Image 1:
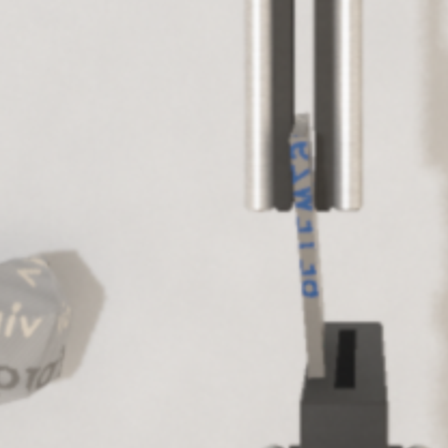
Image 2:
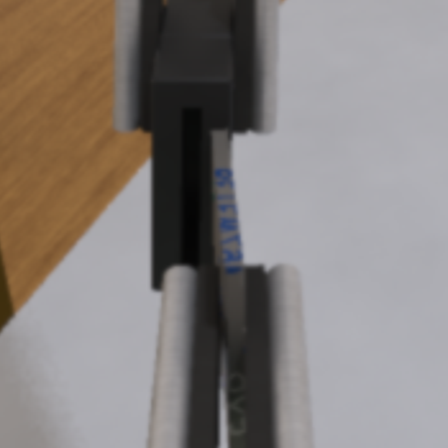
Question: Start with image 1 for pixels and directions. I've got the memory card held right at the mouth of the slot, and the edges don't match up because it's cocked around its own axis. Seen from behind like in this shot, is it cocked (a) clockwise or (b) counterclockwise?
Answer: b
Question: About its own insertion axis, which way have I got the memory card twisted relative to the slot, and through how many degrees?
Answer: Counterclockwise, through 2 degrees.
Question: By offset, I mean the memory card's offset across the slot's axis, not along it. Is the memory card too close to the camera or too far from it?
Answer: Too far
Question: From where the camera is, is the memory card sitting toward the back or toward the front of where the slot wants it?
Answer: back
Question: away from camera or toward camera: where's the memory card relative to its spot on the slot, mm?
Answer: away from camera, 2.9 mm
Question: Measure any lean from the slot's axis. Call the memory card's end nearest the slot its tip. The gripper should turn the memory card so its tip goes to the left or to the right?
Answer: So the tip goes to the left.
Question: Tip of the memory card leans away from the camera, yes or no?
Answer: Yes
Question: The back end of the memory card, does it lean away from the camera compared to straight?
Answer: No
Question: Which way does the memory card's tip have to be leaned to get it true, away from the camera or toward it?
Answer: Toward
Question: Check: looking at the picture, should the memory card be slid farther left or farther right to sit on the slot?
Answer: Farther right
